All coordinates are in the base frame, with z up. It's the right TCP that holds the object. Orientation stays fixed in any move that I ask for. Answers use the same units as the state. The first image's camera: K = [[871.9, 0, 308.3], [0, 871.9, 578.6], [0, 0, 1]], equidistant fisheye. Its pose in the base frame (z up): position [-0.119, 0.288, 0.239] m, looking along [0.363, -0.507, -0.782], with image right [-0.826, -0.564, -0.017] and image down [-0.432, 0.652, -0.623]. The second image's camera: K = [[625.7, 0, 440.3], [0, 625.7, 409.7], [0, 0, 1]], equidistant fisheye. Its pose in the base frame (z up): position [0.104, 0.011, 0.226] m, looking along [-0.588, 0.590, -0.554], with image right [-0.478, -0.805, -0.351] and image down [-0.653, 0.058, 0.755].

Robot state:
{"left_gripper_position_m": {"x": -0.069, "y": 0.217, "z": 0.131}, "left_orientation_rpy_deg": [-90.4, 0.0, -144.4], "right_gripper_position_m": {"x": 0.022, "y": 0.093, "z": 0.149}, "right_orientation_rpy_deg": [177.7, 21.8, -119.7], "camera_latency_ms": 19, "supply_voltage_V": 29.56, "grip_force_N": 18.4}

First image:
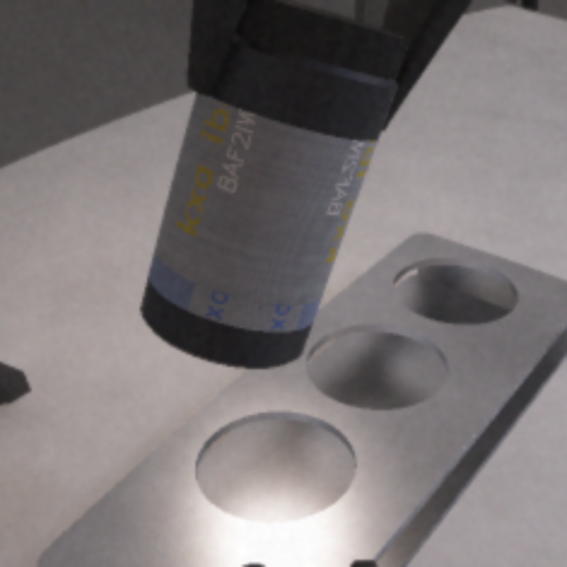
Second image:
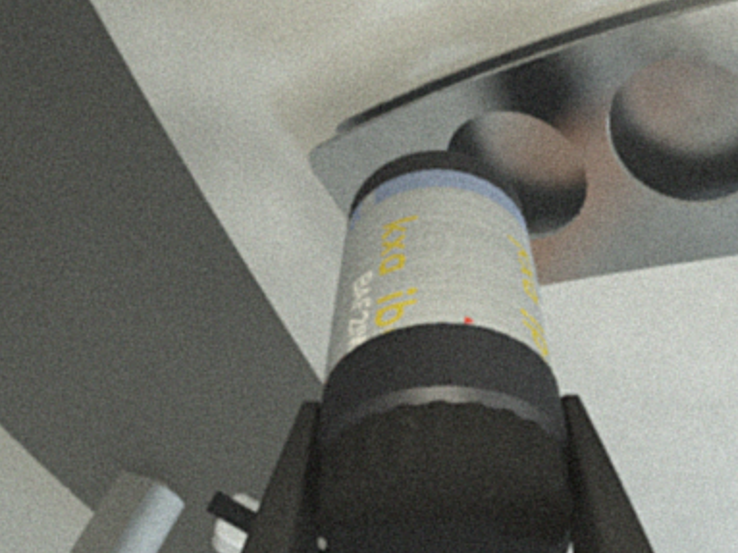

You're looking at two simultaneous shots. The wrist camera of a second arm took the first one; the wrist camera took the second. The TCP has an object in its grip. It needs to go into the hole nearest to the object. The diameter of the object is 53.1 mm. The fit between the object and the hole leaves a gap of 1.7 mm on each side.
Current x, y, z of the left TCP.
{"x": -0.069, "y": 0.217, "z": 0.131}
